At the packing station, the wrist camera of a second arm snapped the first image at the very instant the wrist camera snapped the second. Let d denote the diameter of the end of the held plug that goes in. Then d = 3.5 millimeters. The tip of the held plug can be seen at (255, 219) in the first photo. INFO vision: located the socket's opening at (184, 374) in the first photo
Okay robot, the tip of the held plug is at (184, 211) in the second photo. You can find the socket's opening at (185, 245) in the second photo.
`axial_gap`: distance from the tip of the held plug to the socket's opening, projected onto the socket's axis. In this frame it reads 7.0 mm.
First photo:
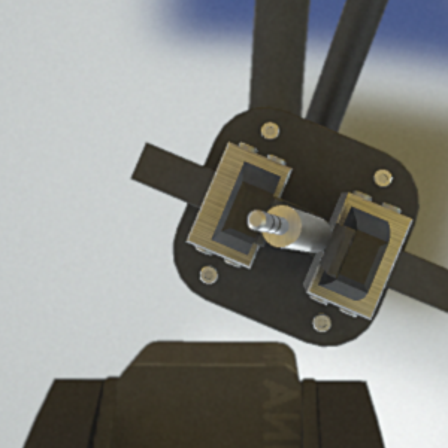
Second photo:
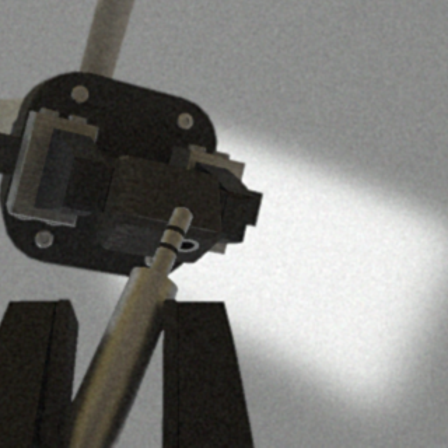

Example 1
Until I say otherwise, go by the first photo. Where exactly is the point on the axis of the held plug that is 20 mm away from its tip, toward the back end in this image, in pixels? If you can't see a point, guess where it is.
(290, 228)
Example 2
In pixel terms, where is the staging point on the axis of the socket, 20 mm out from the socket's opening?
(198, 346)
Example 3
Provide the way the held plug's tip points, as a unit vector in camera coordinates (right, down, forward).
[-0.35, -0.15, -0.93]
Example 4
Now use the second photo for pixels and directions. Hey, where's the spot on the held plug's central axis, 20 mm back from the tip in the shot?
(140, 314)
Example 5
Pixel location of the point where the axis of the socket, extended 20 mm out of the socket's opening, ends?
(186, 337)
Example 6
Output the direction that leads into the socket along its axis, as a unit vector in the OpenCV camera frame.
[0.00, -0.78, 0.63]
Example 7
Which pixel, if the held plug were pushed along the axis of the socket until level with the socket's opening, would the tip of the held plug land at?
(183, 177)
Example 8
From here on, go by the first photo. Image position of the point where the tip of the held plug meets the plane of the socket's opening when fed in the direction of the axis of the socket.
(254, 221)
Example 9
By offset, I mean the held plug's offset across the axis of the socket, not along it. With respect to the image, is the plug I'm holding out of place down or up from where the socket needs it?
up
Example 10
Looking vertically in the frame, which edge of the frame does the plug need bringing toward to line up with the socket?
The bottom edge
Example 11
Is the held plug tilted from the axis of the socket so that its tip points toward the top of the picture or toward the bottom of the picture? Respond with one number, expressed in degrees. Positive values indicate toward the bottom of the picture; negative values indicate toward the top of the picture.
-7
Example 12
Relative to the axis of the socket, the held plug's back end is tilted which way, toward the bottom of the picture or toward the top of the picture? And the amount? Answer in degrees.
7° down
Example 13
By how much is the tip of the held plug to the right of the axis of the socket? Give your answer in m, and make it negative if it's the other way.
0.011
